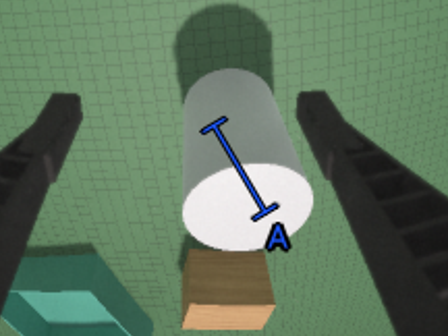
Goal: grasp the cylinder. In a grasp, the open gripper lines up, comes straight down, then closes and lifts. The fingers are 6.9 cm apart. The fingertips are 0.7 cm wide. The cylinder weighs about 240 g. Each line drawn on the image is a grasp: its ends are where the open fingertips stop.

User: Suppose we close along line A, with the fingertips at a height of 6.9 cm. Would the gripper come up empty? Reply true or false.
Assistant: false
